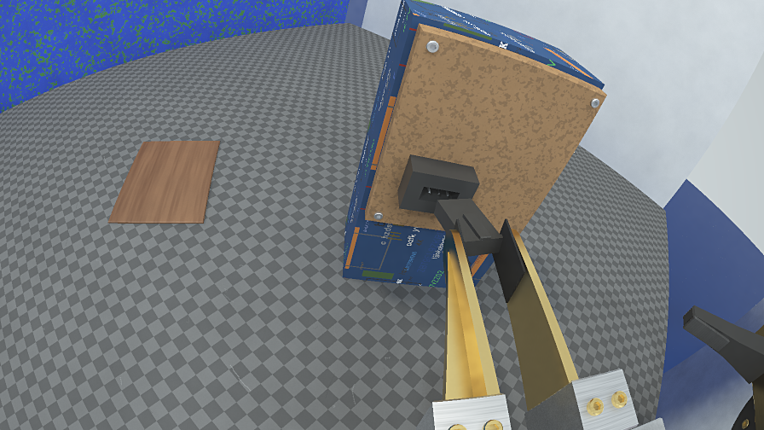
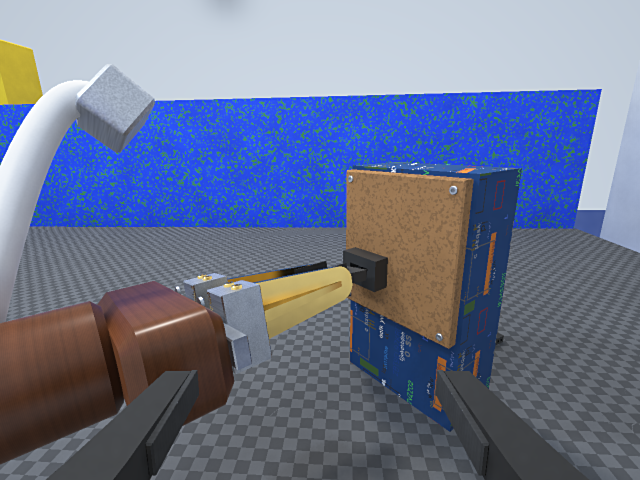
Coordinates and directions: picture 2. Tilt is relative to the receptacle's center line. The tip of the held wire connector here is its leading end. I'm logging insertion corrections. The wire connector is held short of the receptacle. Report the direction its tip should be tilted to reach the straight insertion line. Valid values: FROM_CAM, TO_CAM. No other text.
TO_CAM

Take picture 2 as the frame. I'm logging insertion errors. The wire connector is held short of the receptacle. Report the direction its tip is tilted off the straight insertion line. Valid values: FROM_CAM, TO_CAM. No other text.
FROM_CAM

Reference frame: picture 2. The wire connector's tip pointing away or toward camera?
away

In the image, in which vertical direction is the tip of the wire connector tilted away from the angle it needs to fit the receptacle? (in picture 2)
Down

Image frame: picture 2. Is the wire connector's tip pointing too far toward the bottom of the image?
Yes

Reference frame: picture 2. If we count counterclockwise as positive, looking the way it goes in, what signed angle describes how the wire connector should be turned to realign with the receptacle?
-5°

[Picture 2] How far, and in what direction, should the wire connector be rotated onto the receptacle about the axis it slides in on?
5 degrees clockwise

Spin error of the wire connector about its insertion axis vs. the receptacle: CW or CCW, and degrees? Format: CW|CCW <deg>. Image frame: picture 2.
CCW 5

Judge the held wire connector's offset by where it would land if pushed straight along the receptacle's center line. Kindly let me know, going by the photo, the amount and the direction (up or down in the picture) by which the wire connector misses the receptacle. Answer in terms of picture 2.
Down, 1 mm

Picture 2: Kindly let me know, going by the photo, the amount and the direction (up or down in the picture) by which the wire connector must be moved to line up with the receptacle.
Up, 1 mm

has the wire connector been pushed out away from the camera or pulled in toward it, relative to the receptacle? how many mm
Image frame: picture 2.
pulled in toward the camera, 4 mm

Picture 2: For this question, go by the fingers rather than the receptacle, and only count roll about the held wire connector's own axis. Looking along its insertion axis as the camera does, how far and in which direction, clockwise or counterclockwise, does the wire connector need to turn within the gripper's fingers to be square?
It needs to turn 6° counterclockwise in the fingers.
